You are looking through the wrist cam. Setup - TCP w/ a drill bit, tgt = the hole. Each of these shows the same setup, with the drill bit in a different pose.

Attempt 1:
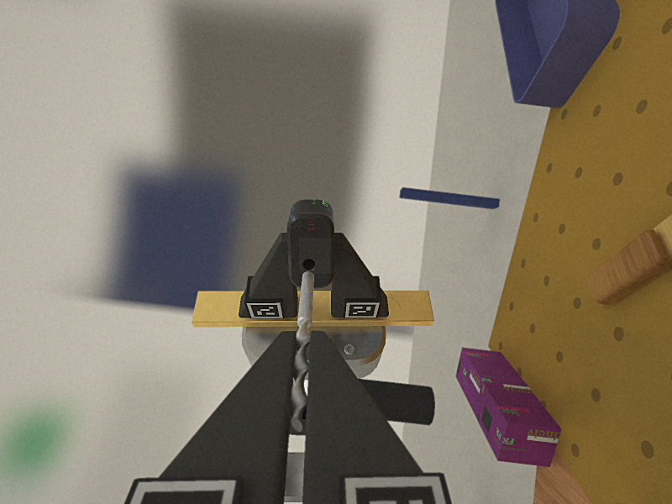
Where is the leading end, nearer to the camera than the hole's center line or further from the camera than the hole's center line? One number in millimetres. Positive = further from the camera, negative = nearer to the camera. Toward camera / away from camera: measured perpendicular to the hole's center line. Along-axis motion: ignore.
0.0
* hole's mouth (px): (309,264)
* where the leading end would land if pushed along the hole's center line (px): (309,264)

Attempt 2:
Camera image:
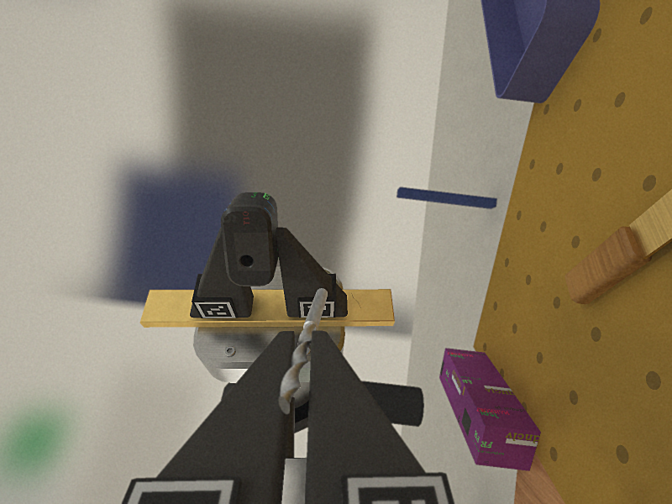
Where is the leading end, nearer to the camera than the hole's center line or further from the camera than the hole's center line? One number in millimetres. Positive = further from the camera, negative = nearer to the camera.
+5.1
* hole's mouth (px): (246,261)
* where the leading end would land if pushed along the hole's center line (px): (322,288)
